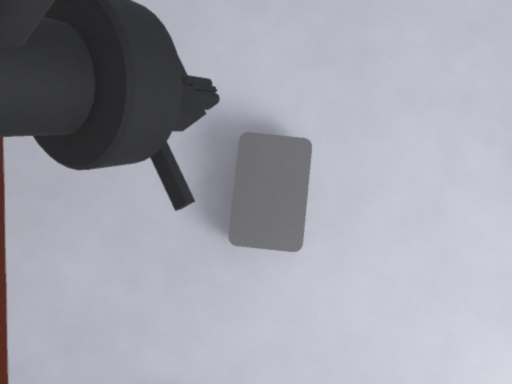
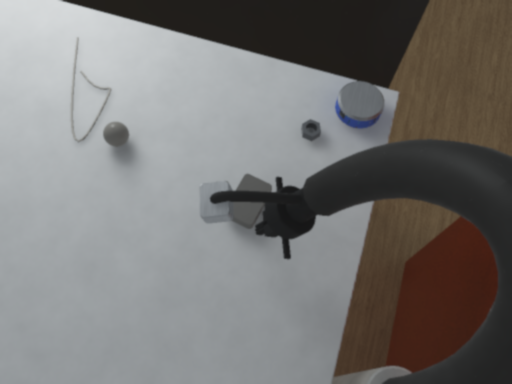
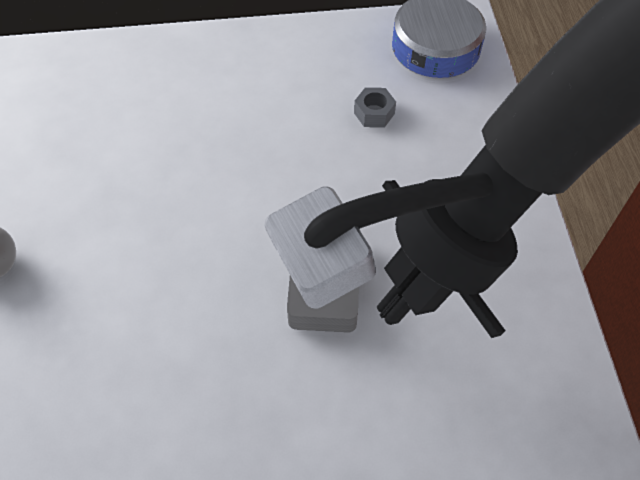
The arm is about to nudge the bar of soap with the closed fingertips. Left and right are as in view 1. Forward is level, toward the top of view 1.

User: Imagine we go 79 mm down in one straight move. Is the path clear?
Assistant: No
